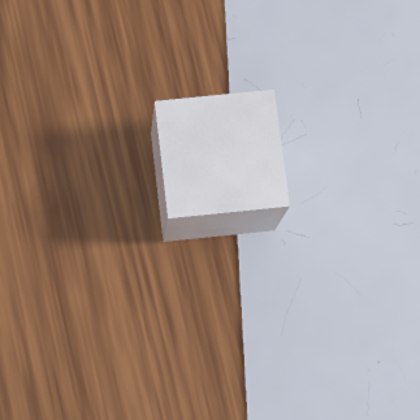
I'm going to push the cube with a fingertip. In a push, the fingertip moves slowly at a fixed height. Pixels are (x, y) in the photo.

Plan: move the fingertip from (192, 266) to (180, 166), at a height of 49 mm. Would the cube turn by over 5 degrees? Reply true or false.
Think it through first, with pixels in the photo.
In the photo, it goes mostly up.
The center of mass is at (216, 168). Projected to the push's height, it's at (220, 156).
The push's line passes left of the center of mass.
Pushing up, left of the center of mass, turns it clockwise.
Answer: true
